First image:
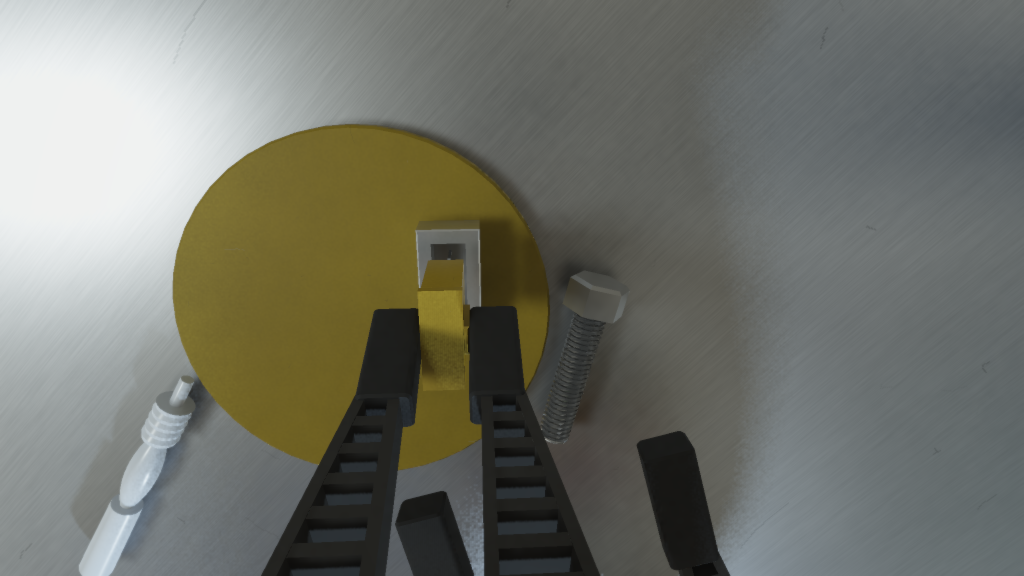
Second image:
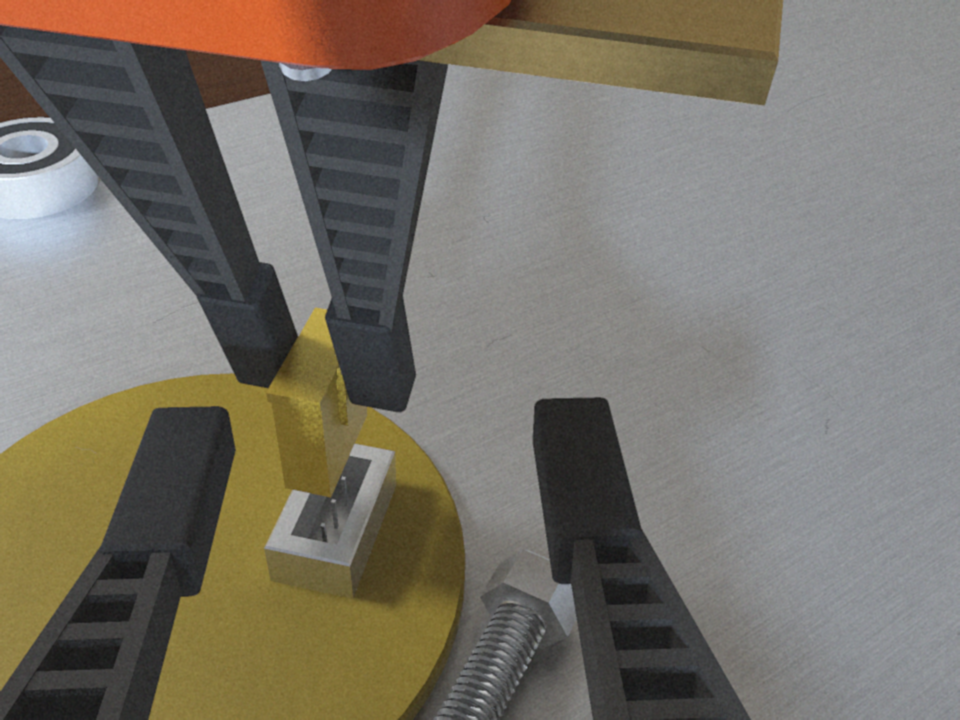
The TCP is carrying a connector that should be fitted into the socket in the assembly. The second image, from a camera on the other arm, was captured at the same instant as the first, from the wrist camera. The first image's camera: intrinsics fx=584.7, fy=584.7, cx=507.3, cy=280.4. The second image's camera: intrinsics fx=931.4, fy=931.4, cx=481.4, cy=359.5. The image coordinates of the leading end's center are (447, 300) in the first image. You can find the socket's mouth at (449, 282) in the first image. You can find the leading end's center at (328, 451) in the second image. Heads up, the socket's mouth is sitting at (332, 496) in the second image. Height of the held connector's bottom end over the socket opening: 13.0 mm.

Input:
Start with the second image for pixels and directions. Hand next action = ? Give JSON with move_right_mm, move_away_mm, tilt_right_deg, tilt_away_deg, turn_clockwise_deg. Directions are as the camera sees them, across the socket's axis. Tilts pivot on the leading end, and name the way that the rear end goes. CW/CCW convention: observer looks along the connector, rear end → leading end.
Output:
{"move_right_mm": 0.0, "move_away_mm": 0.1, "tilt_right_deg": 0, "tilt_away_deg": 0, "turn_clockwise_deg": 0}

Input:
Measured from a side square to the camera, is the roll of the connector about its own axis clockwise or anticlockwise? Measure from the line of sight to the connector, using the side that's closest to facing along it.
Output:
Clockwise
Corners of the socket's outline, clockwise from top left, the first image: (430, 244), (465, 243), (467, 319), (434, 320)
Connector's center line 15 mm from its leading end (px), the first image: (444, 324)
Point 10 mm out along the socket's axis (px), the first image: (447, 295)
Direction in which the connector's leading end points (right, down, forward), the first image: [-0.05, -0.32, 0.95]
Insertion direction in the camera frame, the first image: [-0.05, -0.32, 0.95]
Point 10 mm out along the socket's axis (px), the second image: (329, 461)
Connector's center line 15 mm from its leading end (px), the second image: (321, 393)
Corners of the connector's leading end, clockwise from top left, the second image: (325, 408), (367, 416), (330, 498), (285, 489)
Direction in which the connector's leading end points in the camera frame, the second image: [-0.04, 0.74, 0.67]
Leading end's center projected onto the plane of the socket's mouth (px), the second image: (333, 496)
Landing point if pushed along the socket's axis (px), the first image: (449, 283)

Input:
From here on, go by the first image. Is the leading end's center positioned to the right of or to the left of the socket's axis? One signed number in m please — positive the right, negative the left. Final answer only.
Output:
0.000
